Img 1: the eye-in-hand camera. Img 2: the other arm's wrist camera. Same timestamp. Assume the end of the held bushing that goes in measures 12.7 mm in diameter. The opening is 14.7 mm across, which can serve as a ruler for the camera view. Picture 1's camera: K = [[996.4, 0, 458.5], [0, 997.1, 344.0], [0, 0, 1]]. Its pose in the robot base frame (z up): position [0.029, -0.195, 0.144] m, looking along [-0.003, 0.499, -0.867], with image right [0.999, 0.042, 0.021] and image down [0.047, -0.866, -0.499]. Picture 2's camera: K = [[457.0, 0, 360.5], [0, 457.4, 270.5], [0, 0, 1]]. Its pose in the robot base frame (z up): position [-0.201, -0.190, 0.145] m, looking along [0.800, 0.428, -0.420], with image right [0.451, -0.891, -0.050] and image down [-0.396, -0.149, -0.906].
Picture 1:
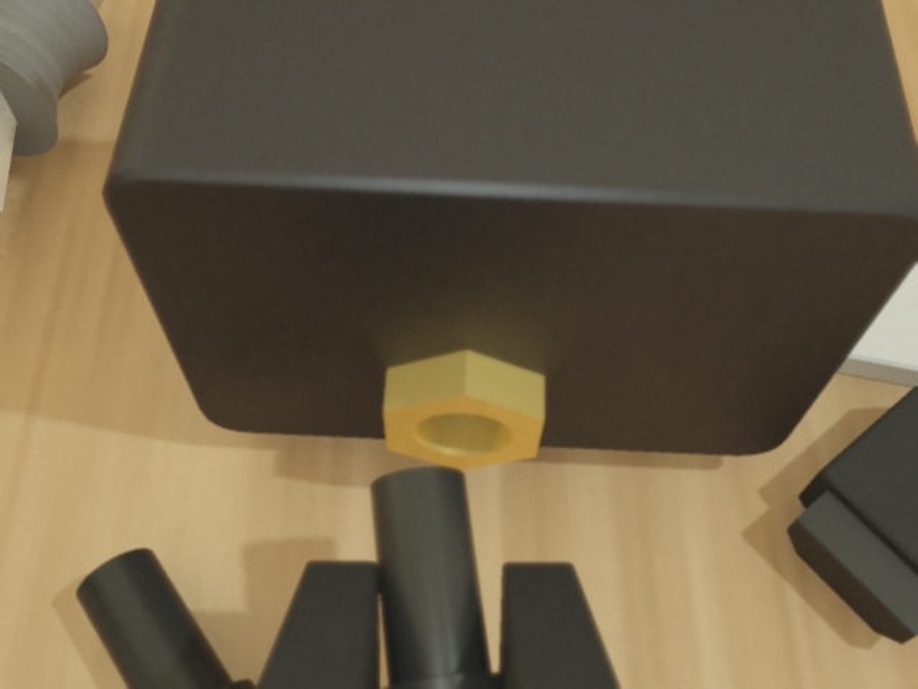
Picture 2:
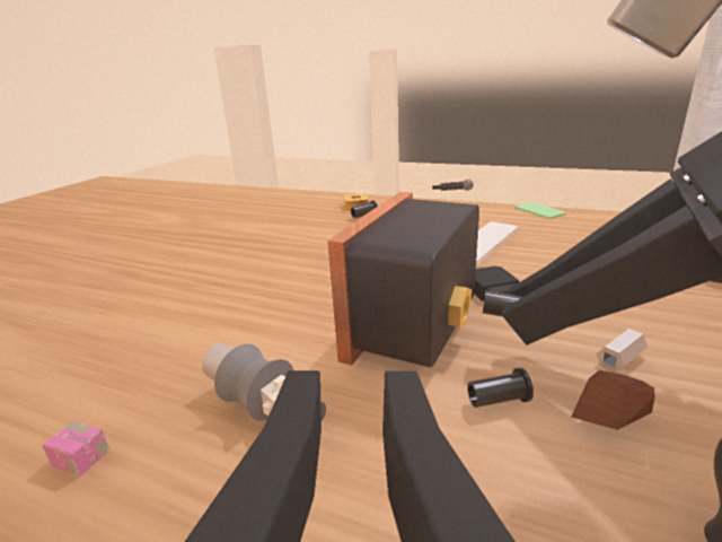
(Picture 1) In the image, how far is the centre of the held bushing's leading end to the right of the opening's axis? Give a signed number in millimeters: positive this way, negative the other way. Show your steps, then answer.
Tip at (417,482), opening at (462,435)
Gap along the axis ≈ 11.2 mm
Pushed straight in, it lands at (422,406)
Its miss has a component of 41.3 px left
Scale that way ≈ 7.05 px/mm
Offset = 41.3 / 7.05 = 5.9 mm
Final answer: -5.9
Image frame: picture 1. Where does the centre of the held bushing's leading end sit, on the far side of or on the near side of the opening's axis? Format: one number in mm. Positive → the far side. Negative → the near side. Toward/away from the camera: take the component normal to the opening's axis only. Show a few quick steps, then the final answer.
Picture 1: tip at (417,482), opening at (462,435)
Picture 2: tip at (484,302), opening at (465,307)
Let g be the gap along the axis, d the offset away from picture 1's camera, and s the offset to the right in picture 1
s ≈ -5.9 mm
In picture 1 it looks 6.4 mm out along the axis: 0.91 g + 0.42 d + 0.01 s = 6.4
In picture 2 it looks -4.9 mm across the axis (down is positive): 0.87 d - 0.49 s = -4.9
Solving: g = 11.2 mm, d = -9.0 mm
Final answer: -9.0
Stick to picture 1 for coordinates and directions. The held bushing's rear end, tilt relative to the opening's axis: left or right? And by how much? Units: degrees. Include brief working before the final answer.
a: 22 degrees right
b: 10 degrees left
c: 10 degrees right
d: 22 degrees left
Tip at (417,482)
20 mm back along its center line: (435,636)
If it were straight, that would be at (407,635)
The difference has a component of 28.2 px right
At about 8.13 px/mm, that's 28.2 / 8.13 = 3.5 mm
Its rear end leans asin(3.5 / 20) = 10° that way, so its tip points left
Final answer: c
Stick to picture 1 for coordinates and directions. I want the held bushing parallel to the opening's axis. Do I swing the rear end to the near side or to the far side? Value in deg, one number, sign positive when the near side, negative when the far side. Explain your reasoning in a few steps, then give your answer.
If it were straight, the held bushing would be seen about 68° from end-on
It's seen about 73° from end-on
Its rear end leans 73 - 68 = 5° to the far side, so its tip points to the near side
Final answer: 5
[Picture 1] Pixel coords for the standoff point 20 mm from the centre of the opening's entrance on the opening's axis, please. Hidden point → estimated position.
(456,569)
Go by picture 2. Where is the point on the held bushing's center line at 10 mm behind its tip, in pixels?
(502,305)
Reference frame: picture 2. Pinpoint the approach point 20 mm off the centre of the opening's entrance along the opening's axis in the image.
(501,314)
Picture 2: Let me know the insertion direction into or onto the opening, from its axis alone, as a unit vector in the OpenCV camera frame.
[-0.89, -0.15, 0.43]
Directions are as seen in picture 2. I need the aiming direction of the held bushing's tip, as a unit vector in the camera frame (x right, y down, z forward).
[-0.96, -0.16, 0.25]
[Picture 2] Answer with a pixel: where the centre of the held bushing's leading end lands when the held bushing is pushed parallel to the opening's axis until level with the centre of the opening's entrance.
(464,298)
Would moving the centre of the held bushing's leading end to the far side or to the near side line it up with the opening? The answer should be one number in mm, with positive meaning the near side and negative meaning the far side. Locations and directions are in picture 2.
-9.4
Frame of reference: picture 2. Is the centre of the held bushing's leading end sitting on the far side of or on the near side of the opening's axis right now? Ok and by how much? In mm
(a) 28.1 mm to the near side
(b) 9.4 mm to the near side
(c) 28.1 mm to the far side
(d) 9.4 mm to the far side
b
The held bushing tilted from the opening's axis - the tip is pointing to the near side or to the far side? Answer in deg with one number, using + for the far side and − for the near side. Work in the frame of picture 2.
-11
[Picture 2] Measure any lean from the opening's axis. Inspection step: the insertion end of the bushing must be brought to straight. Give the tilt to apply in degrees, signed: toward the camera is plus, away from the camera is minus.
-11°
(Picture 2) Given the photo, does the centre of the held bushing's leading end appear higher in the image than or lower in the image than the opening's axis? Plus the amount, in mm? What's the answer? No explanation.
5.0 mm higher
